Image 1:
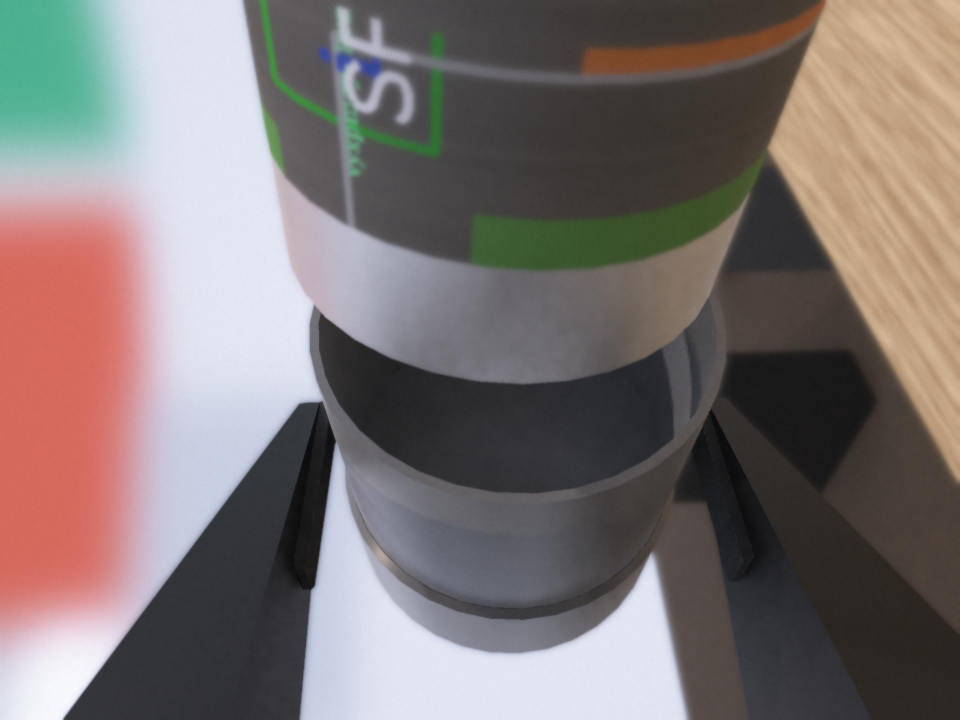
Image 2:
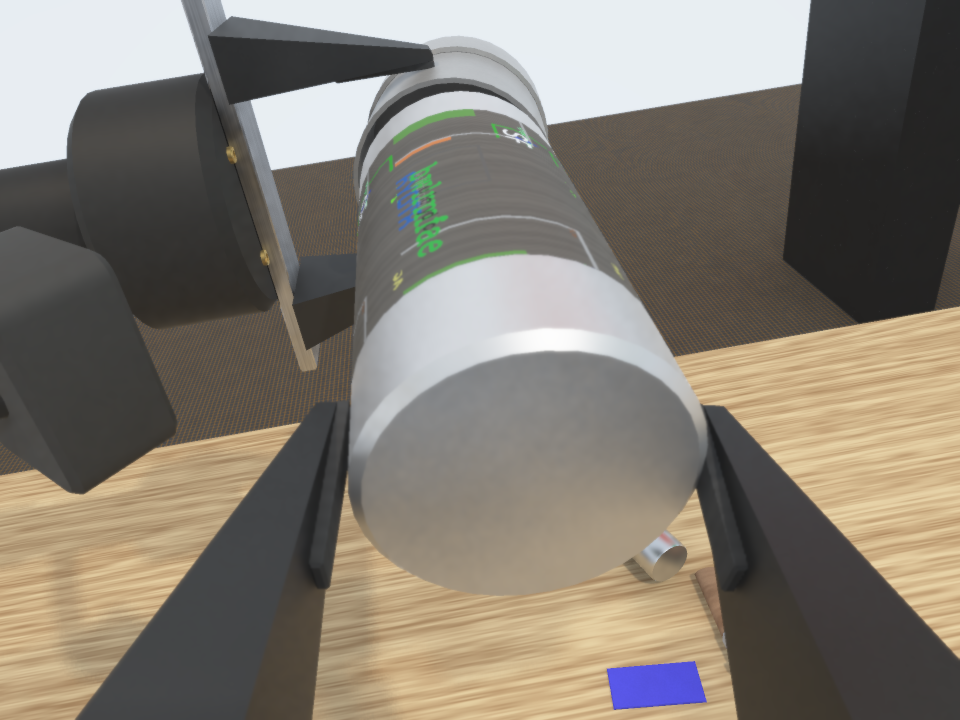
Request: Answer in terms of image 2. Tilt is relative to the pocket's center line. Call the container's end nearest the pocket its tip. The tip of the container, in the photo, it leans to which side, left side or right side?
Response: left

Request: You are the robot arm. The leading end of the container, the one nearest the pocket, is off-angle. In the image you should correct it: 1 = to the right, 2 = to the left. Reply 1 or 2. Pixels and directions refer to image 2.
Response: 1

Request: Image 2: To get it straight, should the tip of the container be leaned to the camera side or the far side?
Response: Lean it 2.6° to the far side.

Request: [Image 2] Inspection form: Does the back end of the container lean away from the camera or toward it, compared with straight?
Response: The back end leans 2.6° away from the camera.

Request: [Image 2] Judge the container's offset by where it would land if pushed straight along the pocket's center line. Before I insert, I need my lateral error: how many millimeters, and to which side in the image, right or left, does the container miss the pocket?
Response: 2 mm, right

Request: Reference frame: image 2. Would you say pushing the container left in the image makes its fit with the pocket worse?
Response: No

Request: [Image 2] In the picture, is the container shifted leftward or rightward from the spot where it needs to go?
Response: It's shifted rightward.

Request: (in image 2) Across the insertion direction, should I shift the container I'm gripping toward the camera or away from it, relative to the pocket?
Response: I should shift it away from the camera.
